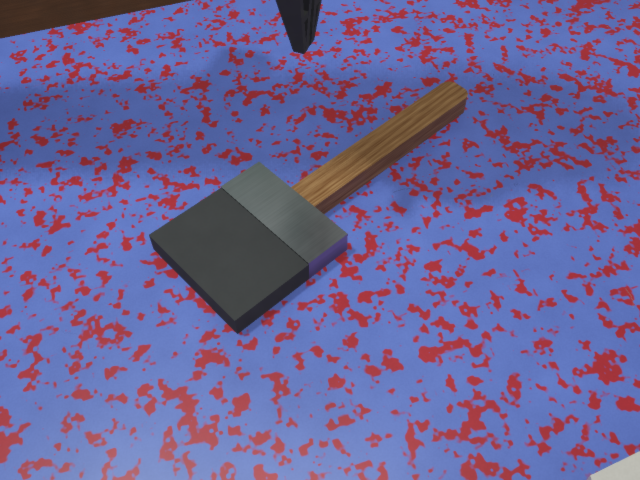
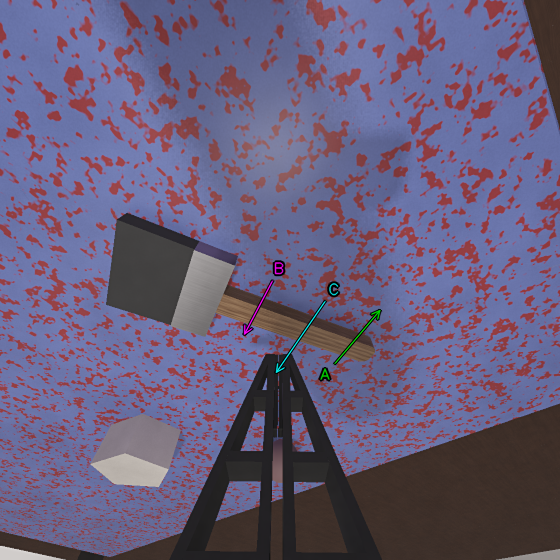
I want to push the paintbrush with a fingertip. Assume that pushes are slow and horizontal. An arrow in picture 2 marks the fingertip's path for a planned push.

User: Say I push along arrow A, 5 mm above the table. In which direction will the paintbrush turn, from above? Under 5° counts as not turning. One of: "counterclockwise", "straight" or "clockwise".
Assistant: counterclockwise
